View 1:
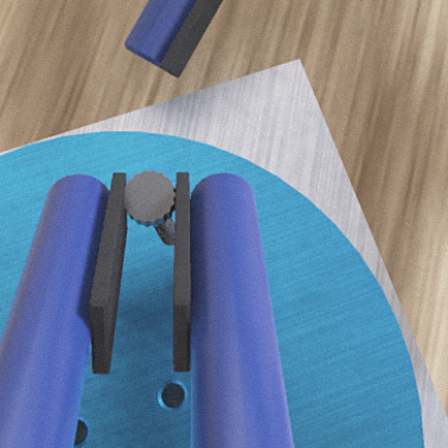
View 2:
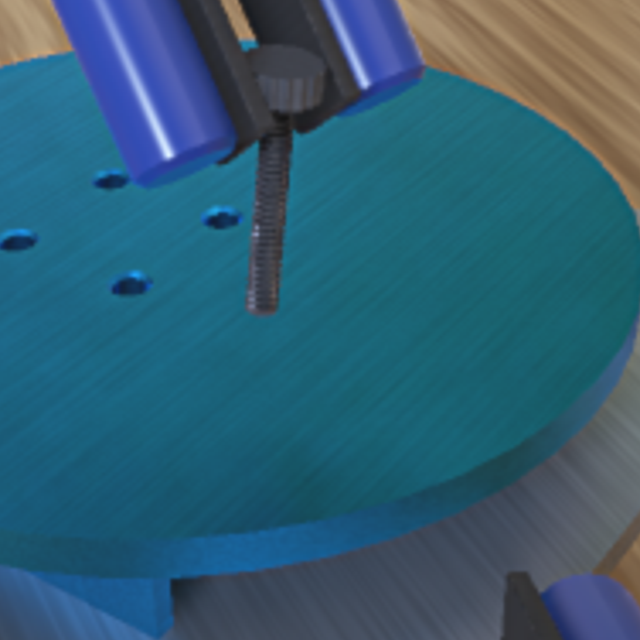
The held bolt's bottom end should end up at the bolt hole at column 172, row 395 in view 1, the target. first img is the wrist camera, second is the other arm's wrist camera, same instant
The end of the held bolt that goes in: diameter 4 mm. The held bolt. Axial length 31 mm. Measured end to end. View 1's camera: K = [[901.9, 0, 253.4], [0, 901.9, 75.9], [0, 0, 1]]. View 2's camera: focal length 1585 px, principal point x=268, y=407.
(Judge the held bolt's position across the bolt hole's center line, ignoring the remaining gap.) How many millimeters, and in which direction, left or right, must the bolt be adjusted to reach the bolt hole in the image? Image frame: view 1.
1.3 mm, right
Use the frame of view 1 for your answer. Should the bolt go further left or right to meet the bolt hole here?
right
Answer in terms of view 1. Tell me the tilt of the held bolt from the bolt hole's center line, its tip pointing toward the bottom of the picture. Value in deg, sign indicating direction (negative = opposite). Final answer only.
1
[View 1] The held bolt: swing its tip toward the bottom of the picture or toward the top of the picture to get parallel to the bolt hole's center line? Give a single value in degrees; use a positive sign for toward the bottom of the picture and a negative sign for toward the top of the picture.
-1
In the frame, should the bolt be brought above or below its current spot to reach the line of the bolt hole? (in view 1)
Below
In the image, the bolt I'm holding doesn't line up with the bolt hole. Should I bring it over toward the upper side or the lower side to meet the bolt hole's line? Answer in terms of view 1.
lower
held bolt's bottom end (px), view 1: x=170, y=236
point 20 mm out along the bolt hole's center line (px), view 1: x=171, y=390
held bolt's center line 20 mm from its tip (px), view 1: x=157, y=212
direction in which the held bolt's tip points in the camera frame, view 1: [0.04, 0.40, 0.92]
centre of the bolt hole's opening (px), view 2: x=129, y=283
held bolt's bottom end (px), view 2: x=261, y=309
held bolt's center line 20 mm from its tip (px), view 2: x=274, y=156
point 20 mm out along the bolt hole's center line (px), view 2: x=117, y=152
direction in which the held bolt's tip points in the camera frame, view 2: [-0.08, 0.82, 0.57]
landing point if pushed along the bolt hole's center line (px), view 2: x=264, y=388
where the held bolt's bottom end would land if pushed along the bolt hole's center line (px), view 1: x=171, y=248
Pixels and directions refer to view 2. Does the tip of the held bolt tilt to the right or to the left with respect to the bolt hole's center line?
left
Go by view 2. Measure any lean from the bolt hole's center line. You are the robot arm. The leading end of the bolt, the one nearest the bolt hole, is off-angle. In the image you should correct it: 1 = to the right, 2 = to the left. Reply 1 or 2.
1
